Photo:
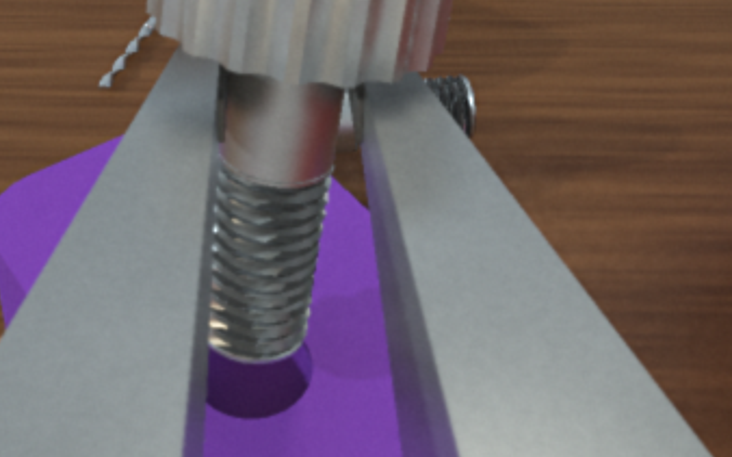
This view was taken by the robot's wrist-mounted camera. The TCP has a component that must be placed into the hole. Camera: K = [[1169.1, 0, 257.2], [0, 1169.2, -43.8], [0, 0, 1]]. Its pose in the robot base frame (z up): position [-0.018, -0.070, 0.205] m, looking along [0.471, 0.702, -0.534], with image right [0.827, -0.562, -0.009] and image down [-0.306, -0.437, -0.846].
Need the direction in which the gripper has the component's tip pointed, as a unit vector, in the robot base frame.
[-0.24, -0.11, -0.97]

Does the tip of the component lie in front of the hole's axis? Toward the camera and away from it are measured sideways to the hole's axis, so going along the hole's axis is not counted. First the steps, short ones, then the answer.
Tip at [250, 330], hole at [251, 365]
Gap along the axis ≈ 4.5 mm
Pushed straight in, it lands at [250, 351]
Its miss has a component of 14.7 px away from the viewer
Scale that way ≈ 5.76 px/mm
Offset = 14.7 / 5.76 = 2.6 mm
So: No

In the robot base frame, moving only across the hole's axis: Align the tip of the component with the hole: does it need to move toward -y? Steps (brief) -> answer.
Move to the right ≈ 0.0 mm, along [0.84, -0.55, 0.00]
Move away from the viewer ≈ -2.5 mm, along [0.55, 0.84, 0.00]
y: 0.0 × -0.55 + -2.5 × 0.84 = -2.1 mm
So: Yes

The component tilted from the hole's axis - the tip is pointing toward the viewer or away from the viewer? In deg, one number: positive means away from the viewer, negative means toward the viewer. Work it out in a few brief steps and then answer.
If it were straight, the component would be seen about 40° from end-on
It's seen about 53° from end-on
Its rear end leans 53 - 40 = 13° away from the viewer, so its tip points toward the viewer
So: -13

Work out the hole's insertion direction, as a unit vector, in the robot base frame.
[0.00, 0.00, -1.00]

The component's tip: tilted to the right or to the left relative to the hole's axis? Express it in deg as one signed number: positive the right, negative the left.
-8

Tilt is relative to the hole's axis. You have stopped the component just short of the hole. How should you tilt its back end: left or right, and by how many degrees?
Left, 8°

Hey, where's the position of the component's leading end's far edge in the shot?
[248, 299]

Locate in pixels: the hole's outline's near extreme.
[252, 419]

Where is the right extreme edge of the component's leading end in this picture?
[300, 334]

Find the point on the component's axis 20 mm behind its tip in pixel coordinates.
[268, 207]

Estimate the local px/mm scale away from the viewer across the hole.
5.8

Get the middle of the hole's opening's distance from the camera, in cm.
17.6 cm

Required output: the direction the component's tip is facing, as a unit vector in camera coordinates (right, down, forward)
[-0.12, 0.94, 0.32]

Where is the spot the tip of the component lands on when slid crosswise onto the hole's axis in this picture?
[251, 344]

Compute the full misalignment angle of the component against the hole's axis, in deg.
15
